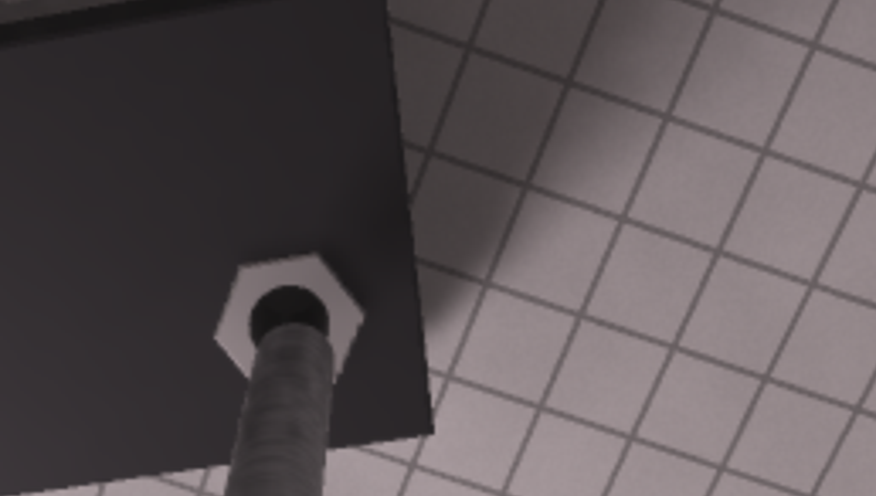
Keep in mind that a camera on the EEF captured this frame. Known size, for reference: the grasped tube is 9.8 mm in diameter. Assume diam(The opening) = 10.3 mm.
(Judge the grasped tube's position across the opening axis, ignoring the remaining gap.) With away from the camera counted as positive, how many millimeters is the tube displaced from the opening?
1.8 mm

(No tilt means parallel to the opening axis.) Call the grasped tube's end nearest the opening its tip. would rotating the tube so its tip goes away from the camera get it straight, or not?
yes

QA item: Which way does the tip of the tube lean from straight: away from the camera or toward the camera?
The tip leans 2° toward the camera.

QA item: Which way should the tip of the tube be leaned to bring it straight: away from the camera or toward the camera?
The tip should be leaned 2° away from the camera.

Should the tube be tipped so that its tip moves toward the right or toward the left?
Its tip should move toward the left.

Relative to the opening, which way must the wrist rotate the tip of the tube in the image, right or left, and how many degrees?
Left, 3 degrees
